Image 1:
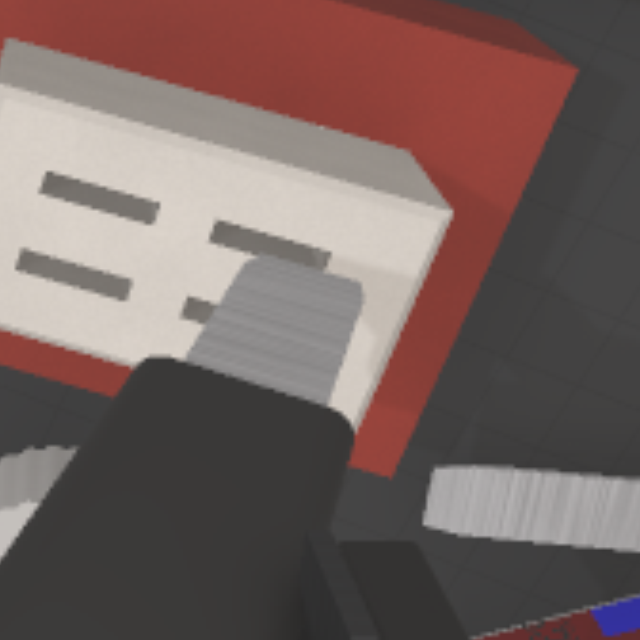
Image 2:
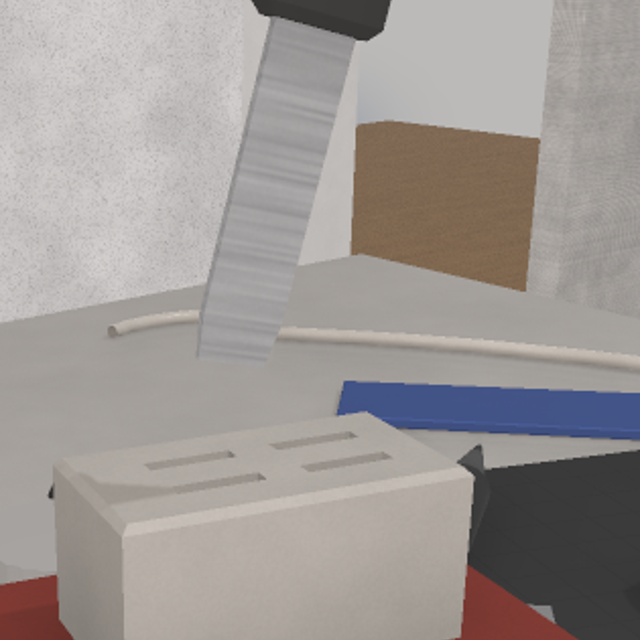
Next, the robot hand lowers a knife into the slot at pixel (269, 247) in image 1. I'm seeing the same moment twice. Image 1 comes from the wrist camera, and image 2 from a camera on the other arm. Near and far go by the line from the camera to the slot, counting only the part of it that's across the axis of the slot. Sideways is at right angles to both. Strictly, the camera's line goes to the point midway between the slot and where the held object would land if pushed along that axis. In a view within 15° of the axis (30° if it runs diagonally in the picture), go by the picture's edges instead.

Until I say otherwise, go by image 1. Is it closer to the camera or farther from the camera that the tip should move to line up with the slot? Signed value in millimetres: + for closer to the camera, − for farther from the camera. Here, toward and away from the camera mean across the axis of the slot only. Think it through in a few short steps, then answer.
Image 1: tip at (309, 270), slot at (269, 247)
Image 2: tip at (229, 363), slot at (218, 483)
Let g be the gap along the axis, d the offset away from image 1's camera, and s the offset to the right in image 1
s ≈ 4.0 mm
In image 1 it looks 4.8 mm out along the axis: 0.34 g + 0.94 d - 0.02 s = 4.8
In image 2 it looks 21.1 mm out along the axis: 0.93 g + 0.16 d - 0.34 s = 21.1
Solving: g = 24.8 mm, d = -3.8 mm
Answer: -3.8

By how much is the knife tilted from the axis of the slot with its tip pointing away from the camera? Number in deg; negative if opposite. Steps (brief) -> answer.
Tip at (309, 270)
50 mm back along its center line: (250, 392)
If it were straight, that would be at (373, 426)
The difference has a component of 63.6 px closer to the camera
At about 8.35 px/mm, that's 63.6 / 8.35 = 7.6 mm
Its rear end leans asin(7.6 / 50) = 9° that way, so its tip points farther from the camera
Answer: 9
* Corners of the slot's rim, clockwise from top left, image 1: (216, 219), (332, 252), (322, 274), (207, 241)
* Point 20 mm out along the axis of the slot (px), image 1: (285, 292)
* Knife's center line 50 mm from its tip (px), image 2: (302, 73)
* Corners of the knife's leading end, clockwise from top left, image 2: (195, 358), (260, 367), (263, 368), (198, 359)
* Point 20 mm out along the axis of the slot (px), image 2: (219, 381)
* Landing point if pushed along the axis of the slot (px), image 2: (228, 494)
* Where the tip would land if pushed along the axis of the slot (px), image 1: (286, 214)
